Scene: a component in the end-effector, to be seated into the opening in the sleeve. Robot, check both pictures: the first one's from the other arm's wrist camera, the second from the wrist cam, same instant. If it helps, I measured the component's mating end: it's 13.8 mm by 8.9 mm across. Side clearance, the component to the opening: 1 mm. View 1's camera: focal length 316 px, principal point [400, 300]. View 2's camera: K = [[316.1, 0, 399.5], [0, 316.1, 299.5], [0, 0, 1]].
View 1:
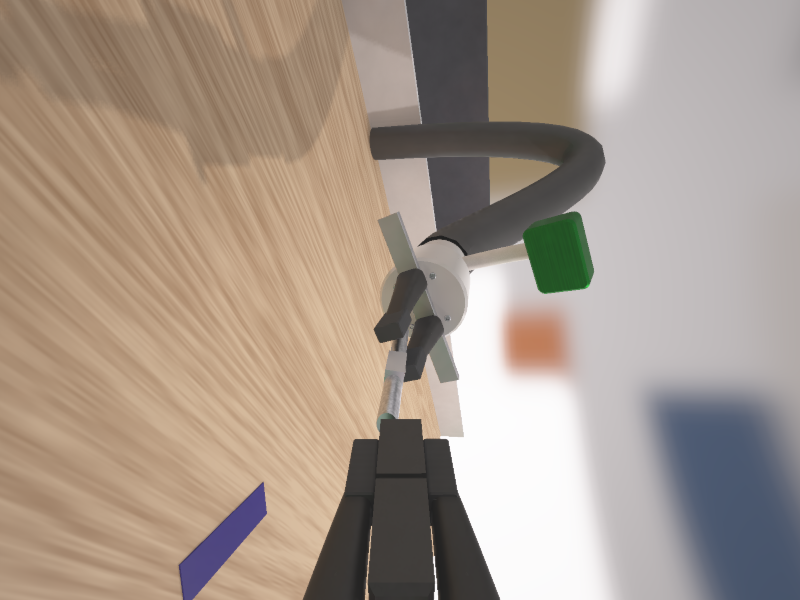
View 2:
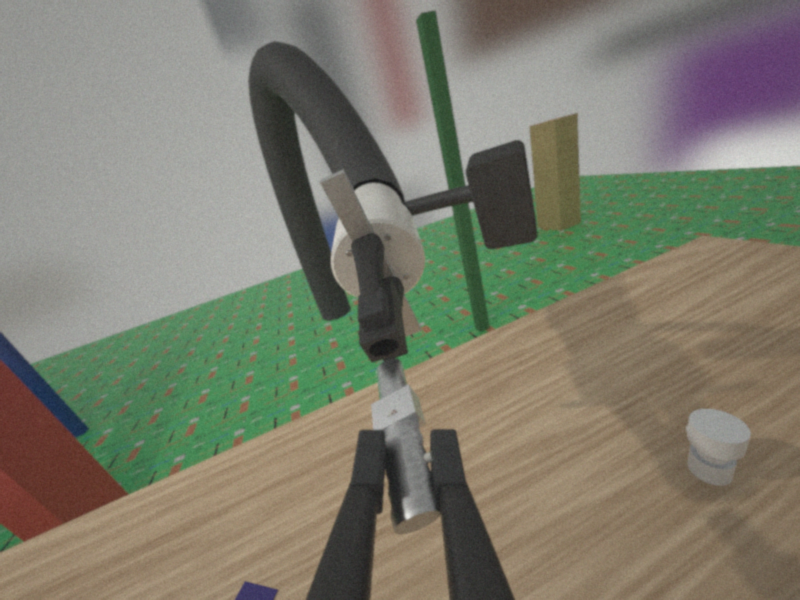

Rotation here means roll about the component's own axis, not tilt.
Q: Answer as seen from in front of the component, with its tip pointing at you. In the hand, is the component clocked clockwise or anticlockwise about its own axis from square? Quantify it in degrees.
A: 29° clockwise
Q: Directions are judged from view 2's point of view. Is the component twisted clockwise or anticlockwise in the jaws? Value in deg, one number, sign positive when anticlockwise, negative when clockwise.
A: 29
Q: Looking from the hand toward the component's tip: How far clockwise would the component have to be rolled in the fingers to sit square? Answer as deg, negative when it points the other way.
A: 29
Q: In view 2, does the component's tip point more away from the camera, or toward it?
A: away
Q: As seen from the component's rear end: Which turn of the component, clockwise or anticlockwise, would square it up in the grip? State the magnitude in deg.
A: 29° clockwise
